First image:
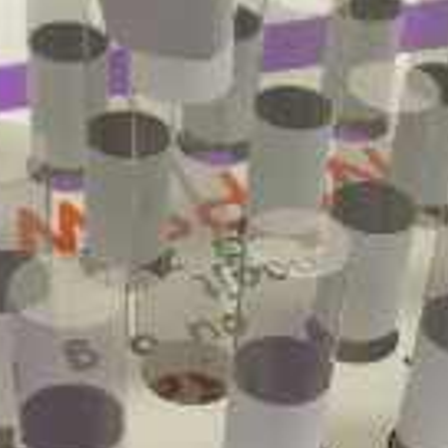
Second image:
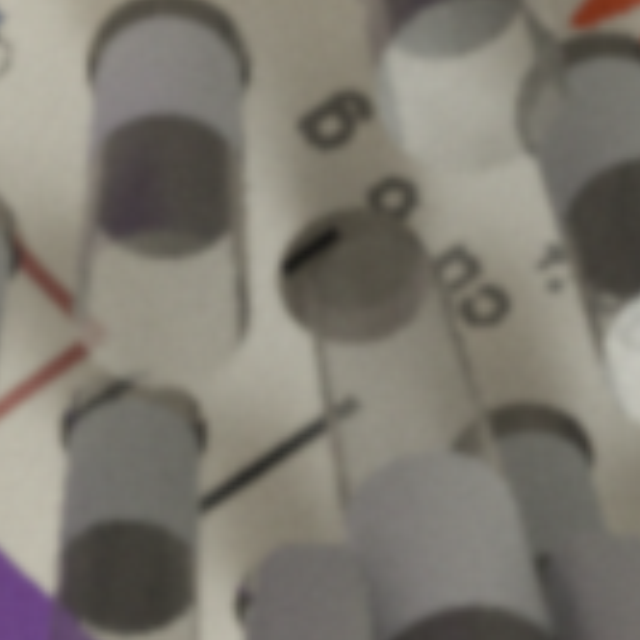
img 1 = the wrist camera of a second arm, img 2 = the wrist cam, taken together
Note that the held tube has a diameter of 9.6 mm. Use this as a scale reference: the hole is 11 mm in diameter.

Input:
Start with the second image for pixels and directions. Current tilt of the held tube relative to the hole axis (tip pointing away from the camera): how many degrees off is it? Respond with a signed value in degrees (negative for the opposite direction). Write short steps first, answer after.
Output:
If it were straight, the held tube would be seen about 29° from end-on
It's seen about 27° from end-on
Its tail end leans 29 - 27 = 2° closer to the camera, so its tip points farther from the camera
=> 2
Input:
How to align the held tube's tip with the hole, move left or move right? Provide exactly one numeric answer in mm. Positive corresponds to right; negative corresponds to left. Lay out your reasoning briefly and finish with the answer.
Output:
Tip at (375, 291), hole at (354, 277)
Gap along the axis ≈ 5.3 mm
Pushed straight in, it lands at (369, 255)
Its miss has a component of 18.3 px right
Scale that way ≈ 14.24 px/mm
Offset = 18.3 / 14.24 = 1.3 mm
=> -1.3
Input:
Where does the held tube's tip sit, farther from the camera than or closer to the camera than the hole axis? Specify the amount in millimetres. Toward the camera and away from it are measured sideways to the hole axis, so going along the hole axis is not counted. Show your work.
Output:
The second image: tip at (375, 291), hole at (354, 277)
The first image: tip at (179, 326), hole at (190, 371)
Let g be the gap along the axis, d the offset away from the second image's camera, and s the offset to the right in the second image
s ≈ 1.3 mm
In the second image it looks 1.1 mm out along the axis: 0.48 g + 0.88 d - 0.01 s = 1.1
In the first image it looks 4.8 mm out along the axis: 0.73 g - 0.07 d + 0.68 s = 4.8
Solving: g = 5.2 mm, d = -1.6 mm
=> 1.6 mm closer
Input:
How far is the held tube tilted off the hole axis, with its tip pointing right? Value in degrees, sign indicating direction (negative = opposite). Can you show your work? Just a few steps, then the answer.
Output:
Tip at (375, 291)
30 mm back along its center line: (429, 524)
If it were straight, that would be at (412, 545)
The difference has a component of 20.2 px right
At about 17.82 px/mm, that's 20.2 / 17.82 = 1.1 mm
Its tail end leans asin(1.1 / 30) = 2° that way, so its tip points left
=> -2
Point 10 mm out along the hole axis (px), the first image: (194, 302)
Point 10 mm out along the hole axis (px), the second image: (363, 348)
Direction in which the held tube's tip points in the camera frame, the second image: [-0.04, -0.49, 0.87]
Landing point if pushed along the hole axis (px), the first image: (177, 361)
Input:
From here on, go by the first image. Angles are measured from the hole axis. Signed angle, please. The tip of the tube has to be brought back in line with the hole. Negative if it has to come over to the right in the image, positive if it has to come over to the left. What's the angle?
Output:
2°
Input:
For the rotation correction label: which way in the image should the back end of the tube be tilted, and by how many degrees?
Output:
Right, 2°
